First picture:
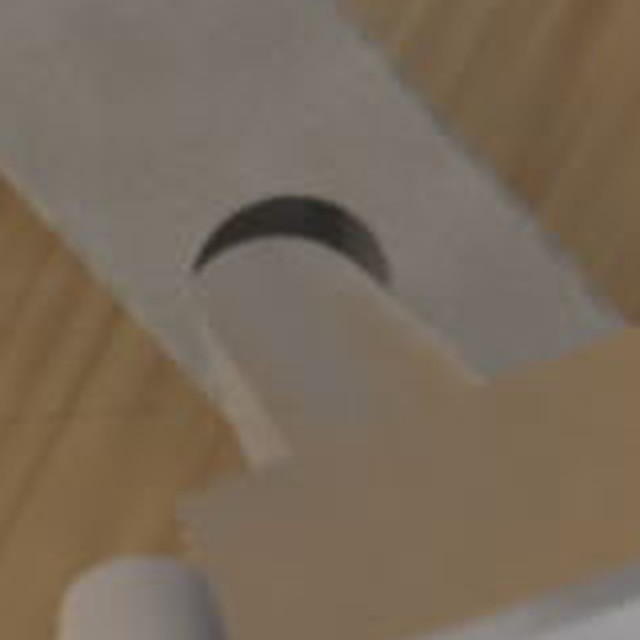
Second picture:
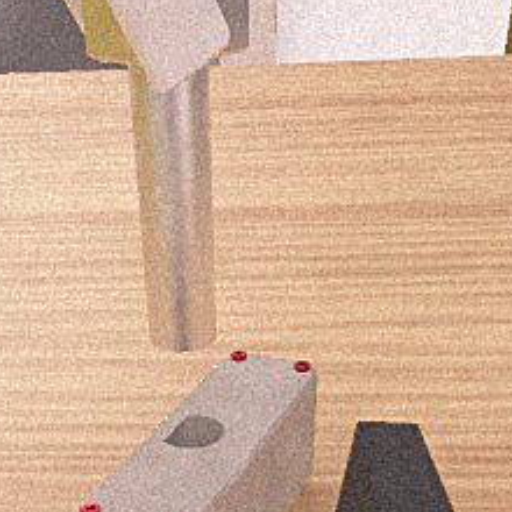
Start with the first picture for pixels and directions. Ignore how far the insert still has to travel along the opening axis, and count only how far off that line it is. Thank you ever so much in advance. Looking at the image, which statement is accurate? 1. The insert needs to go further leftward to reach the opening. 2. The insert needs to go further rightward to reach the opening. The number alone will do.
2

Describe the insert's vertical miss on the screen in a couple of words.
Too far up

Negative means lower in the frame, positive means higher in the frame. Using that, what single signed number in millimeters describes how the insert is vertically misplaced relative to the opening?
+0.8 mm

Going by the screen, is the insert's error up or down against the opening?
The error is up on the screen.

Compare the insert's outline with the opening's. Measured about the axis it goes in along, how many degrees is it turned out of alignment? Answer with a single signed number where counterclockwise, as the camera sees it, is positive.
-21.5 degrees

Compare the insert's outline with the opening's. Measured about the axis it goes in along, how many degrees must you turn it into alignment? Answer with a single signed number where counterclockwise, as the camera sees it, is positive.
+21.5 degrees
